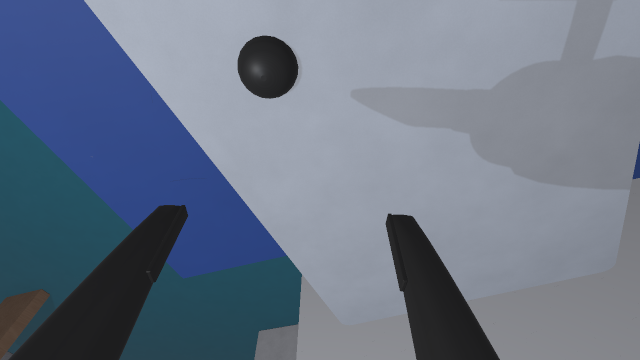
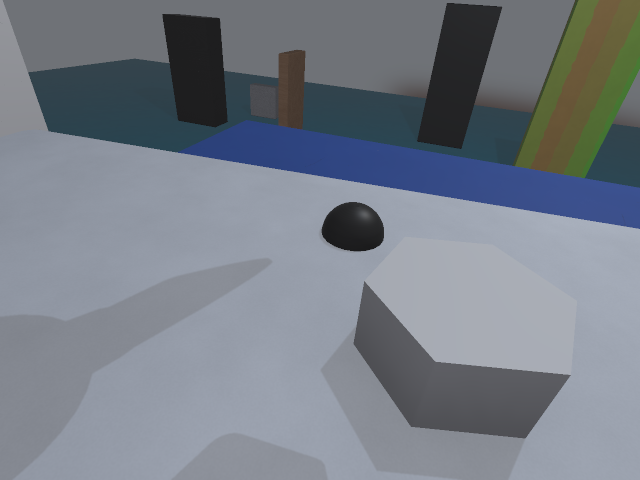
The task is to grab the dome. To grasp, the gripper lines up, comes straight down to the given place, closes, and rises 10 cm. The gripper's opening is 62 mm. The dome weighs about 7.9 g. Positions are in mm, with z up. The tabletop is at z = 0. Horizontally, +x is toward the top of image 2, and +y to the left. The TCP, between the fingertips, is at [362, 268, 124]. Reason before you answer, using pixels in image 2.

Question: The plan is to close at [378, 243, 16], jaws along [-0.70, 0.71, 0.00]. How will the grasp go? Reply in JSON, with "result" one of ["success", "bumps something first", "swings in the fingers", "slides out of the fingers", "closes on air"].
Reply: Open fingertips: [330, 227] and [399, 195]
Their height above the table: 16 mm
Way in: clear.
The fingers overlap it by 3 mm from their tips.
They meet a corner or a slope.
That's too steep for friction to hold.
Answer: {"result": "slides out of the fingers"}
